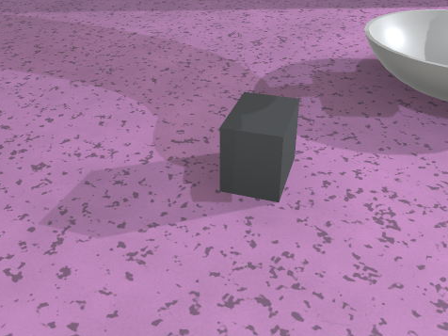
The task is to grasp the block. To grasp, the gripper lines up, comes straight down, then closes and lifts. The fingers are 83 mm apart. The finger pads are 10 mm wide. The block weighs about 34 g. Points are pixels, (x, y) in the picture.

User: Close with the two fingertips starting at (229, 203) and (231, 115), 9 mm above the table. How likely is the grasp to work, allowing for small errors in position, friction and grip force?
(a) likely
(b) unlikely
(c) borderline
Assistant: c
